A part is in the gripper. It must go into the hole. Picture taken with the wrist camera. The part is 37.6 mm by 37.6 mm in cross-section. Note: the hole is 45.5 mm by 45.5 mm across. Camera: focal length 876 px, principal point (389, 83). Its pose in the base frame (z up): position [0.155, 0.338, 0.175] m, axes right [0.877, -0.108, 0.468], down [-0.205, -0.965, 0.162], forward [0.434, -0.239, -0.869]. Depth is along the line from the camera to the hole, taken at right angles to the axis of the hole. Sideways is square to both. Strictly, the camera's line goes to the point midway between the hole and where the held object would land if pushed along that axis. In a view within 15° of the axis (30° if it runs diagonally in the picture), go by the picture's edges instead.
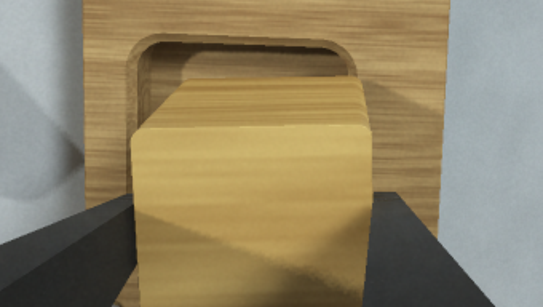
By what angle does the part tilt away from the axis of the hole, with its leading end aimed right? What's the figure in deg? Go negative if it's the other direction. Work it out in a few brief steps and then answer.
Leading end at (274, 164)
30 mm back along its center line: (263, 209)
If it were straight, that would be at (256, 208)
The difference has a component of 6.6 px right
At about 5.65 px/mm, that's 6.6 / 5.65 = 1.2 mm
Its tail end leans asin(1.2 / 30) = 2° that way, so its leading end points left
Answer: -2
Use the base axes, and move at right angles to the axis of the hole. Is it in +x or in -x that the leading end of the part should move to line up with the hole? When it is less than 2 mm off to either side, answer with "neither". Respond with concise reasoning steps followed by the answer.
Move right ≈ -7.8 mm, along [0.73, -0.55, 0.40]
Move away from the camera ≈ 1.9 mm, along [-0.52, -0.83, -0.19]
x: -7.8 × 0.73 + 1.9 × -0.52 = -6.7 mm
Answer: -x
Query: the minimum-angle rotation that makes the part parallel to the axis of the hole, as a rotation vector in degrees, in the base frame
[-1, -2, 0]
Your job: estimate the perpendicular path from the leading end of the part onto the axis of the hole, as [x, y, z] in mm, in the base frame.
[-6.7, 2.8, -3.5]
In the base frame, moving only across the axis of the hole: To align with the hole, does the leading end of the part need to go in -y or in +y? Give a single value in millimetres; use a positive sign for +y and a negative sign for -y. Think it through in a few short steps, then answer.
Move right ≈ -7.8 mm, along [0.73, -0.55, 0.40]
Move away from the camera ≈ 1.9 mm, along [-0.52, -0.83, -0.19]
y: -7.8 × -0.55 + 1.9 × -0.83 = 2.7 mm
Answer: 2.7
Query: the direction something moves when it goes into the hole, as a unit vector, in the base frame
[0.44, -0.08, -0.90]
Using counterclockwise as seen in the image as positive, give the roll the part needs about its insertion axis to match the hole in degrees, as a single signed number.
-3
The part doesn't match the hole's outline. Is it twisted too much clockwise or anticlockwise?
anticlockwise
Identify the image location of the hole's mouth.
(240, 149)
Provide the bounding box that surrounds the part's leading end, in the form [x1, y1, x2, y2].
[180, 75, 364, 251]
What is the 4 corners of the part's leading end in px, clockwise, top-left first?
(180, 78), (362, 75), (364, 247), (188, 251)
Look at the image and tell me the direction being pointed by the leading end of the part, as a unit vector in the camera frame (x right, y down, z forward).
[-0.06, -0.17, 0.98]
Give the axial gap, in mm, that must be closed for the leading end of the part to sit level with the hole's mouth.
6.0 mm
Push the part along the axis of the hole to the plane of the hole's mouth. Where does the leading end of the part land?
(277, 157)
